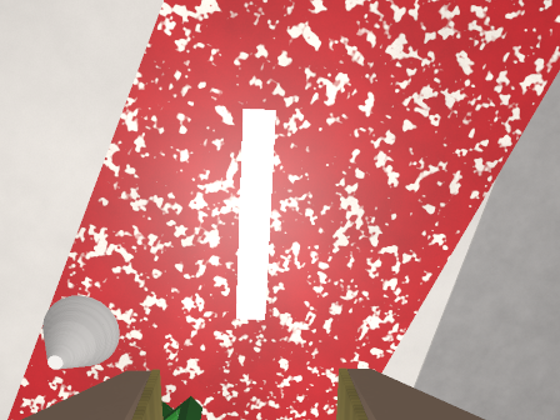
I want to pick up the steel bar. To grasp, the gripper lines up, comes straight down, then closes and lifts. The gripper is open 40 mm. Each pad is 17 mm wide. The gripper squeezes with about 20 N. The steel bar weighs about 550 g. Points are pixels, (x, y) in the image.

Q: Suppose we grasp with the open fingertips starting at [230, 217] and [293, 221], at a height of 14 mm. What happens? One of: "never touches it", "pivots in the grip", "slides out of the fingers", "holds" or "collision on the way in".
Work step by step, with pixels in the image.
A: Way in: clear.
The fingers overlap it by 15 mm from their tips.
Width at the pads: 18 mm
Once gripped, the pads press on it head-on.
Weight: about 550 g
Center of mass: [254, 216], 2 mm horizontally from the middle of where it's gripped
The pads can hold that.
Answer: holds
